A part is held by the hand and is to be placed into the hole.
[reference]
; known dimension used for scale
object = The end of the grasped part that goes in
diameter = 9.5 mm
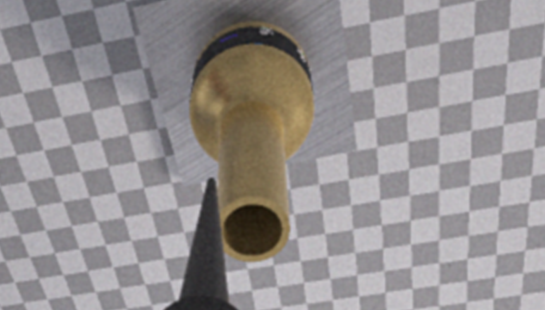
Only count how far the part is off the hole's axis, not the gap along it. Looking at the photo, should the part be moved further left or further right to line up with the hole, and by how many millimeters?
Further right, 8.7 mm
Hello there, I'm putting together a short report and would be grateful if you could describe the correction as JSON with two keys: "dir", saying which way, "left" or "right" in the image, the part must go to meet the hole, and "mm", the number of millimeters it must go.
{"dir": "right", "mm": 8.7}
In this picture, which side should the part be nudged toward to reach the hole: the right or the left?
It should be nudged toward the right.
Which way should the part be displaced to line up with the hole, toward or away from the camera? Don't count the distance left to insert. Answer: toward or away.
away
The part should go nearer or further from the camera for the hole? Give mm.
Further, 16.6 mm.
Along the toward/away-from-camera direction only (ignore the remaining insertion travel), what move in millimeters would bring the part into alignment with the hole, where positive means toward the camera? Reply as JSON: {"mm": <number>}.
{"mm": -16.6}
